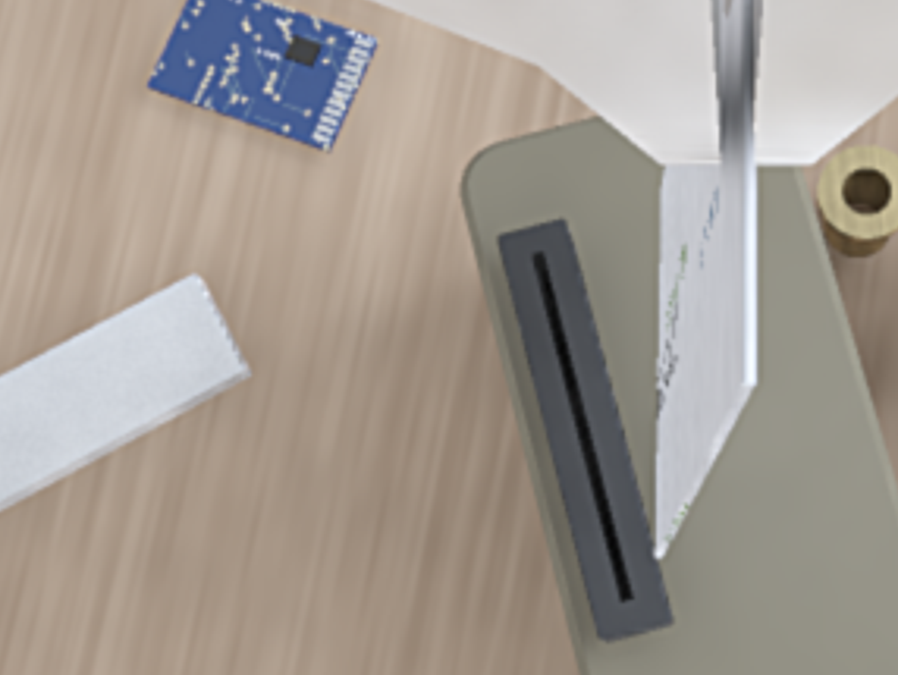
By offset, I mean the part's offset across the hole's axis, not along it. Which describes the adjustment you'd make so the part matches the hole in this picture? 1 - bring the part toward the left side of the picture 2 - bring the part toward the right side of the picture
1

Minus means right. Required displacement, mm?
13 mm

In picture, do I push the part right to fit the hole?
No

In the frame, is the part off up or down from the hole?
up

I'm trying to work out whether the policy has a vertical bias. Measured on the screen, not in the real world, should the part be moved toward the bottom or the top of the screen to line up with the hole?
Bottom

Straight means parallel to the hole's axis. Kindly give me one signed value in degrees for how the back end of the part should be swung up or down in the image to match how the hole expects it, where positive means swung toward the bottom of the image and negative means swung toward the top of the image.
+2°

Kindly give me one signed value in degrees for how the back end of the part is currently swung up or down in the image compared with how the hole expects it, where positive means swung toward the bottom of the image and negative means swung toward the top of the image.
-2°

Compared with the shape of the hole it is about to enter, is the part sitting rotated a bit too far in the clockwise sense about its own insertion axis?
Yes

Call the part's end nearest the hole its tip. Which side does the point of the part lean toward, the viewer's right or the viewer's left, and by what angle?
The viewer's left, 8°
